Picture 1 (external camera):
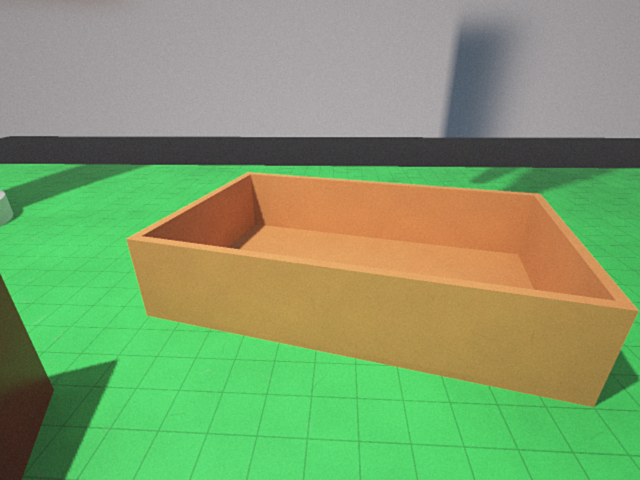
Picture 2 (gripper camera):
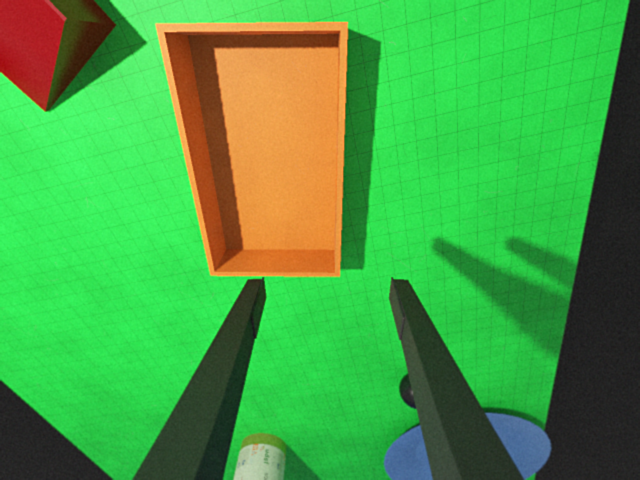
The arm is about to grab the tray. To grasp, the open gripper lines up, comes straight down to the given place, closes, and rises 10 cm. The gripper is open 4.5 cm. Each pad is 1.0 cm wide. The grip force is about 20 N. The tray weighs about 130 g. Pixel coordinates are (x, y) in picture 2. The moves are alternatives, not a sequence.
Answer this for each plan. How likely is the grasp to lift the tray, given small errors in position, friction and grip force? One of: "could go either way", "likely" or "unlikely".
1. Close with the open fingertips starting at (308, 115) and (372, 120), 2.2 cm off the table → likely
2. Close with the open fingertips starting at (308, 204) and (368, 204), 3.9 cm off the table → could go either way
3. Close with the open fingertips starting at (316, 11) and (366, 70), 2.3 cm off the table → unlikely
